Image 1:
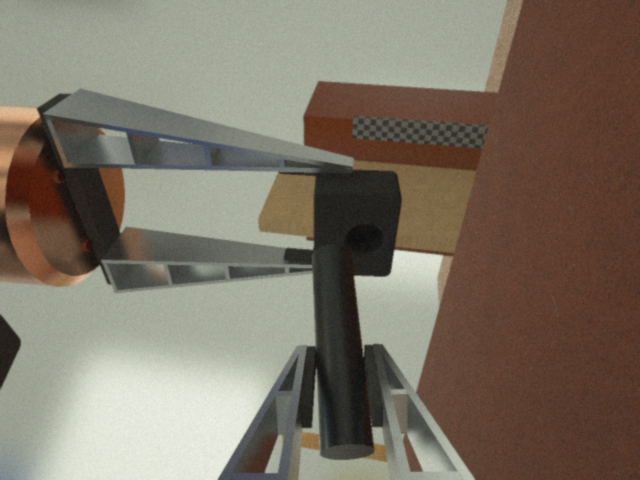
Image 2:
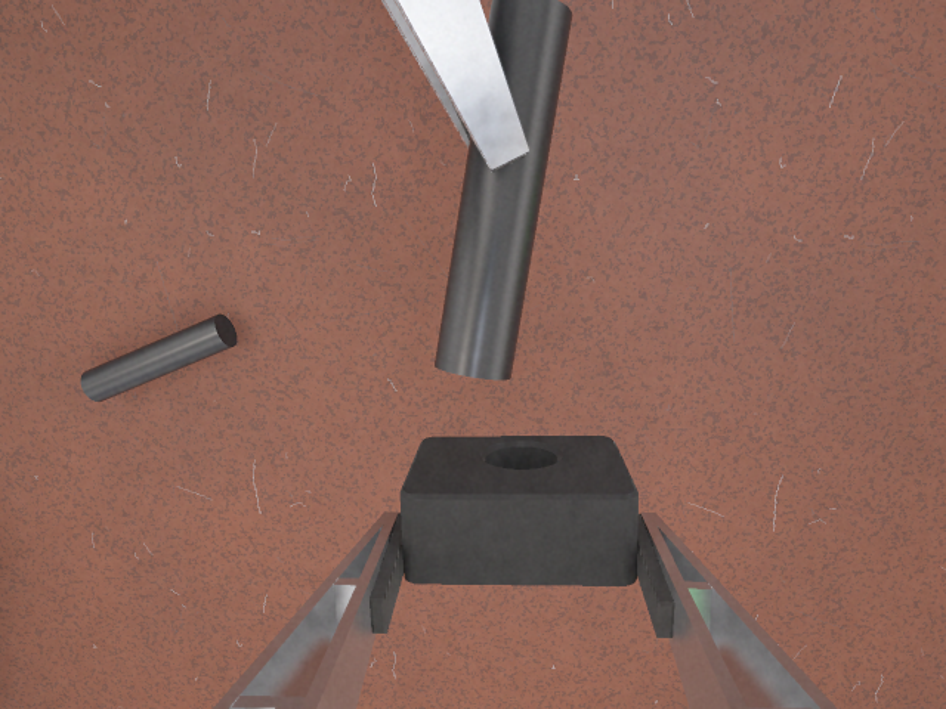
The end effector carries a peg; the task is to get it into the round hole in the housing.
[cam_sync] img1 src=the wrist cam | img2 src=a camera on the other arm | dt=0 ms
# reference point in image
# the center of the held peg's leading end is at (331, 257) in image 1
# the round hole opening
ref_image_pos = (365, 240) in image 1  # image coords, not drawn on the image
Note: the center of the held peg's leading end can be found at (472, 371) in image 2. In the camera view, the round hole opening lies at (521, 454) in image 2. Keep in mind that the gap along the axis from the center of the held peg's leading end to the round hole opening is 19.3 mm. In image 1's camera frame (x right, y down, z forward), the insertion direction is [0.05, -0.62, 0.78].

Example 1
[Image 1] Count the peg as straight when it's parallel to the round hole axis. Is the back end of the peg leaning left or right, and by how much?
Right, 5°
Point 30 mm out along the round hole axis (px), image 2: (519, 299)
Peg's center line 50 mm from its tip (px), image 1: (344, 412)

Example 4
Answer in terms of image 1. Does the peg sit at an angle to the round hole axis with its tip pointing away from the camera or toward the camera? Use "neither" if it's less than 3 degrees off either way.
Toward

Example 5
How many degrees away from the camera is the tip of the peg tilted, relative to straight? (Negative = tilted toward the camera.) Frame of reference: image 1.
-11°
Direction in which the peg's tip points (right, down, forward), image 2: [-0.16, 0.98, 0.10]
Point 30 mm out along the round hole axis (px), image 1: (368, 299)

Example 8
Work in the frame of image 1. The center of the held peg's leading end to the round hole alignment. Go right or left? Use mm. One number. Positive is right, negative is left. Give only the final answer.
11.7

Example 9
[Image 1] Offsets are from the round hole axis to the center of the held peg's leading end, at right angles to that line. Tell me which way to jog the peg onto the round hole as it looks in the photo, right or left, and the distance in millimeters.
Right, 11.7 millimeters

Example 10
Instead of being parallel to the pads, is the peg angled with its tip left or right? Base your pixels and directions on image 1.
Left
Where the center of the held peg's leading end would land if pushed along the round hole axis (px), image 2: (475, 478)
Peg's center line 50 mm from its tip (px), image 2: (521, 71)
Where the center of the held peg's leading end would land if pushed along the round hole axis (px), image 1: (333, 221)

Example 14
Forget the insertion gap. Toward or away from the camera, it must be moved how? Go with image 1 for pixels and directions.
Away from the camera

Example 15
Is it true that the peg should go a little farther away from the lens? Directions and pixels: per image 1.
Yes

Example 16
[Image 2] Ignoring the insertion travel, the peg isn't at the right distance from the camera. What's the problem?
It's too close to the camera.

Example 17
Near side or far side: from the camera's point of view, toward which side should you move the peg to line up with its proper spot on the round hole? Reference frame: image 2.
Far side
